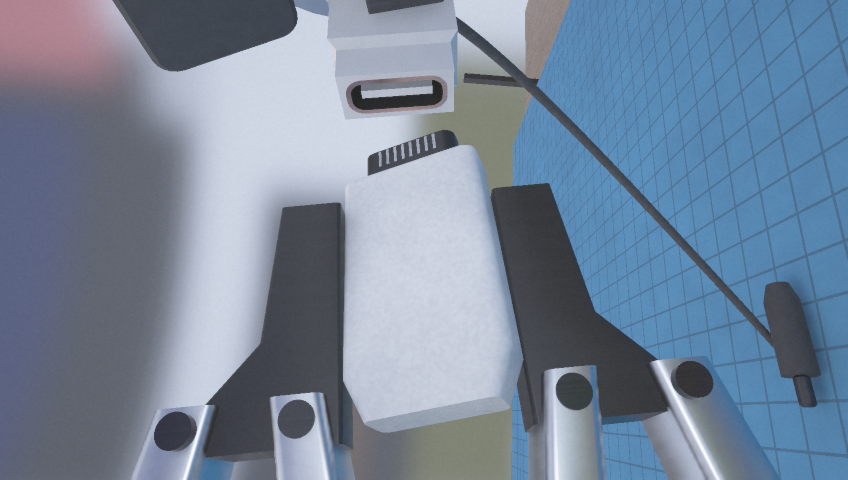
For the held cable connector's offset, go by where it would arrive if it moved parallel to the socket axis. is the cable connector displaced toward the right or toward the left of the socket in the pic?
toward the right

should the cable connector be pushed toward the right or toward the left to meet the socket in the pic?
toward the left

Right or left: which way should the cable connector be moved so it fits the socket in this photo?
left

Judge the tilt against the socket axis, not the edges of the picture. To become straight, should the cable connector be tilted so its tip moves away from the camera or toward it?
It should be tilted so its tip moves toward the camera.

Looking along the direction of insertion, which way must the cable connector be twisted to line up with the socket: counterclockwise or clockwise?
clockwise

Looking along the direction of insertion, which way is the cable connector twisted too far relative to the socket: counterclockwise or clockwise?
counterclockwise

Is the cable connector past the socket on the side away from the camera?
Yes

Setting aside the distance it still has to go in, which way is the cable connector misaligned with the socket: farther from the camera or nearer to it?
Farther

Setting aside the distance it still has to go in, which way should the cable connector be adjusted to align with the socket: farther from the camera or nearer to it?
Nearer

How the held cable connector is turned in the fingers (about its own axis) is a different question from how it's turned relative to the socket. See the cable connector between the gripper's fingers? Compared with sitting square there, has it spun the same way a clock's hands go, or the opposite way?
It has spun the opposite way to a clock's hands, by 18.8°.

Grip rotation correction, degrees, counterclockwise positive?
-18.8°
